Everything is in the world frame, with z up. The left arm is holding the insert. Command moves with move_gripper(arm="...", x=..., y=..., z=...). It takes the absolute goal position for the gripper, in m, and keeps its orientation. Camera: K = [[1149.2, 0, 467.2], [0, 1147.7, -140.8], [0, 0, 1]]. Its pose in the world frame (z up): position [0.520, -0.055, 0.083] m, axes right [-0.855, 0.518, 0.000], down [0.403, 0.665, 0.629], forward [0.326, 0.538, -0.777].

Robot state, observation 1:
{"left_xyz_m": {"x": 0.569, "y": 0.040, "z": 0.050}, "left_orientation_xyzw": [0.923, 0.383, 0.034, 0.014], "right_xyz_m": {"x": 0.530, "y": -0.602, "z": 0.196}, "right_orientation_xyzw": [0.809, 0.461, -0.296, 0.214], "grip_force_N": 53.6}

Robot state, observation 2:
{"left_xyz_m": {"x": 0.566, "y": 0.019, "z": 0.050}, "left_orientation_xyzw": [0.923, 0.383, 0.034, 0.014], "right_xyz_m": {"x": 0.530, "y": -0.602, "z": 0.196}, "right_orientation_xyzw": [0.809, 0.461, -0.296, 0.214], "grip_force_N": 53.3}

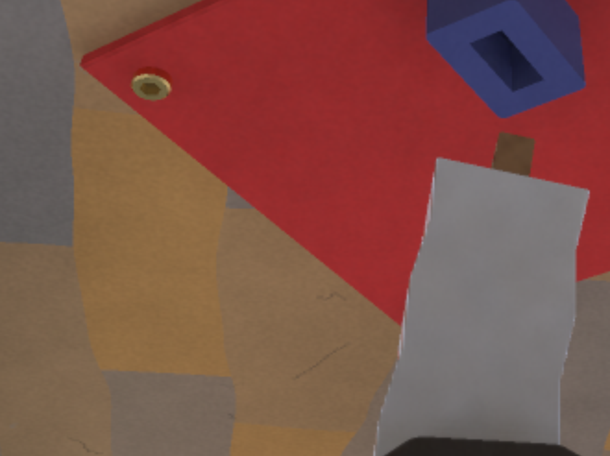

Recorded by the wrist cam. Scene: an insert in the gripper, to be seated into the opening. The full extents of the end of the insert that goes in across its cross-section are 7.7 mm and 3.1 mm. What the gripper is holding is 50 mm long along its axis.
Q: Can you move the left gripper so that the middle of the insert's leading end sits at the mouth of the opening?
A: move_gripper(arm="left", x=0.566, y=0.019, z=0.039)

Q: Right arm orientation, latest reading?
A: [0.809, 0.461, -0.296, 0.214]
